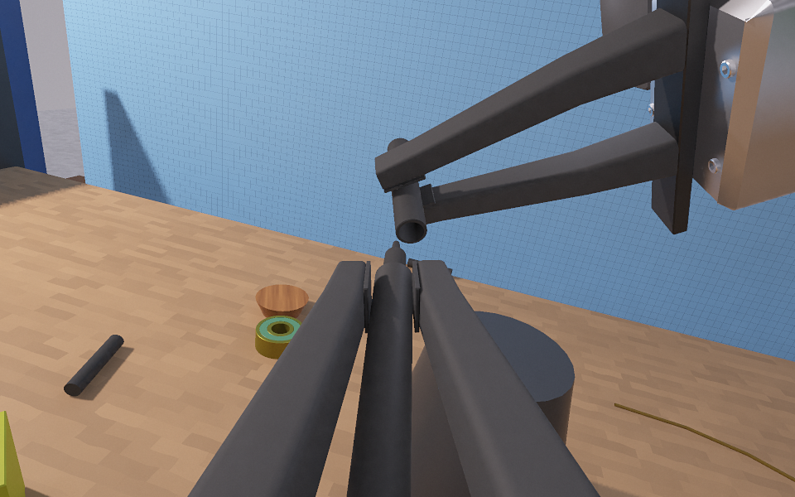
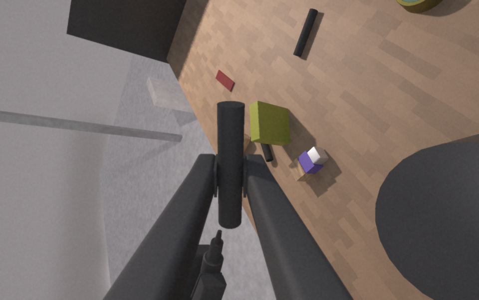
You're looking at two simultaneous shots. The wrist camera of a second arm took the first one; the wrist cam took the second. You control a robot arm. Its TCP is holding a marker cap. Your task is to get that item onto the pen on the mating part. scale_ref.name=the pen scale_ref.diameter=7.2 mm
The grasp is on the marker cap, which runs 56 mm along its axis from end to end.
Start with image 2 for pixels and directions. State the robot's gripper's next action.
Swing the marker cap's tail end 11° right, pivoting on its leading end. Shift the marker cap 3.7 mm left and 3.4 mm to the far side. Then guide it straight on.
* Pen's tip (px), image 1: [396, 243]
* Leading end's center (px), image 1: [411, 232]
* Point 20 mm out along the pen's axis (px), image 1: [398, 213]
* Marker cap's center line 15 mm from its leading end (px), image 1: [407, 205]
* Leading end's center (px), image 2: [229, 221]
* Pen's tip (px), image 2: [219, 231]
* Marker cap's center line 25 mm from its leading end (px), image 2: [230, 174]
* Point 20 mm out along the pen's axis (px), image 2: [227, 198]
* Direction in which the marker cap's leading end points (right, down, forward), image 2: [-0.02, 0.92, 0.40]
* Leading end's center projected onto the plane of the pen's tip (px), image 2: [225, 237]
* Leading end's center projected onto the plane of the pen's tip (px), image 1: [411, 248]
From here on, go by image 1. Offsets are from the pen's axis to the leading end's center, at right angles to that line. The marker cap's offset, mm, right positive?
4.8 mm
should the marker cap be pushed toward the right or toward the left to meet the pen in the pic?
toward the left
